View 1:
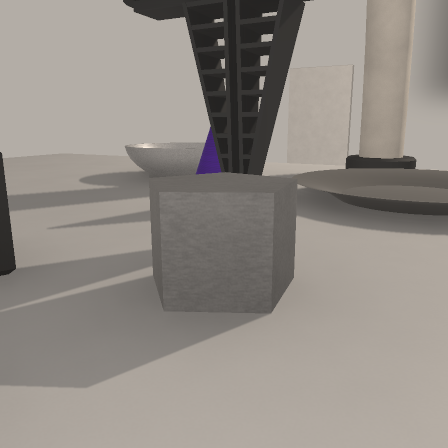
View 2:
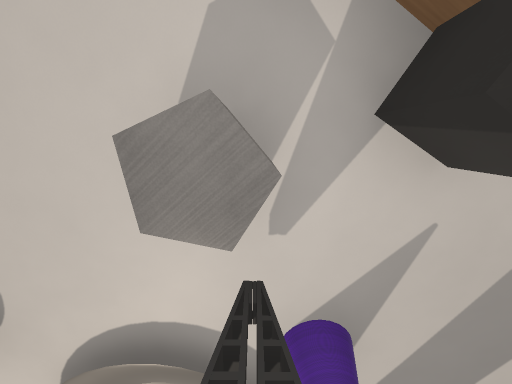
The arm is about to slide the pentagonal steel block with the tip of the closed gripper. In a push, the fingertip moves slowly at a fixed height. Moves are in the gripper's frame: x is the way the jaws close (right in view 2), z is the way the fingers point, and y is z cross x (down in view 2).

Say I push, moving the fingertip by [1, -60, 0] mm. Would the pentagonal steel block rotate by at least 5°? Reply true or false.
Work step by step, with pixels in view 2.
The push goes from [252, 290] to [256, 192].
In view 2, it goes mostly up.
The center of mass is at [209, 172].
The push's line passes right of the center of mass.
Pushing up, right of the center of mass, turns it counterclockwise.
Answer: true
